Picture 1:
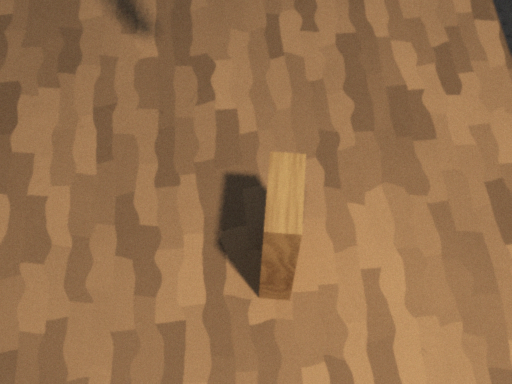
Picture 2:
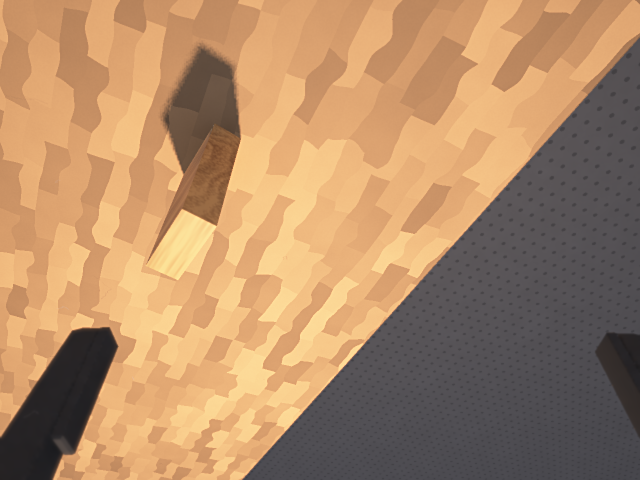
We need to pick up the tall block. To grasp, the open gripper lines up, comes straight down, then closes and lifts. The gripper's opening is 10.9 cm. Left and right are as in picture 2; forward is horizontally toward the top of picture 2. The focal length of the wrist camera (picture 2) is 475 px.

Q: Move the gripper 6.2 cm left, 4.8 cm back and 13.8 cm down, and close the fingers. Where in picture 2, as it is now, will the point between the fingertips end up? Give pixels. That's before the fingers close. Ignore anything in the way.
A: [218, 178]

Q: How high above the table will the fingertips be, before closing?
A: 2.9 cm

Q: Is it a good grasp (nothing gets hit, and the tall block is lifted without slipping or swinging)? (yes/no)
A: yes

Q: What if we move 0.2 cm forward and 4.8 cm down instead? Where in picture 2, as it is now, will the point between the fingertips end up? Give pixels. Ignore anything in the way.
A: [349, 203]

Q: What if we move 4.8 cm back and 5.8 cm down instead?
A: [343, 295]

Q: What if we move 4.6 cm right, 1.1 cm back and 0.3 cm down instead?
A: [543, 358]
